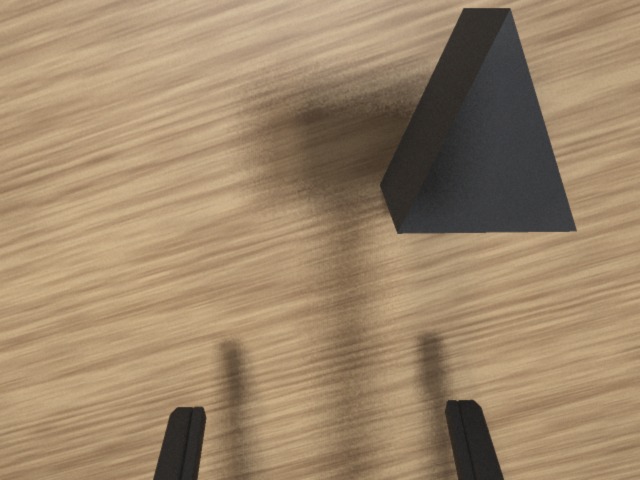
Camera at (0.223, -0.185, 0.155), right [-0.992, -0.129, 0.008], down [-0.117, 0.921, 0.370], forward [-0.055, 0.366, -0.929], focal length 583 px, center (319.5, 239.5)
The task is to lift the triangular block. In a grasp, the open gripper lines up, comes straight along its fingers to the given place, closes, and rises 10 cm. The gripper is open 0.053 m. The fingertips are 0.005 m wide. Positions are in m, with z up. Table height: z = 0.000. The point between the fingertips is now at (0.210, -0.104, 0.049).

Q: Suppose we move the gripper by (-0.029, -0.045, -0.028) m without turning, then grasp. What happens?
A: It's held firmly, and lifts cleanly.
